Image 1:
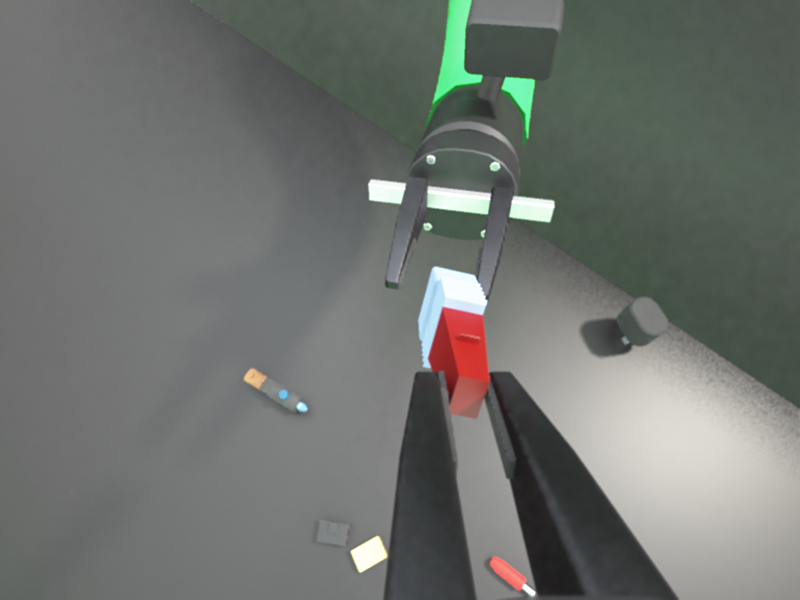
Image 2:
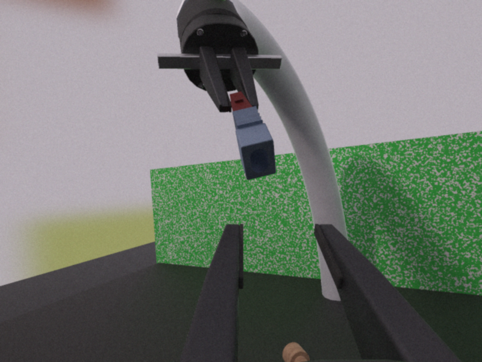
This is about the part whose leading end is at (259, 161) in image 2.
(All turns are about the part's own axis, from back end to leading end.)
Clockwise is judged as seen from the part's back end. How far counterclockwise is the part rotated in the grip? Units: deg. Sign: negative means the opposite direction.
-13
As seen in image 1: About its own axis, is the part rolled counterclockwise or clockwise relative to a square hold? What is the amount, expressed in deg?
13° clockwise
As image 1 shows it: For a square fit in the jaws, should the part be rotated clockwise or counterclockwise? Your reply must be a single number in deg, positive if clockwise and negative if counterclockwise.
-13
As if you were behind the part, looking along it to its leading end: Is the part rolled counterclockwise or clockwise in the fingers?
clockwise
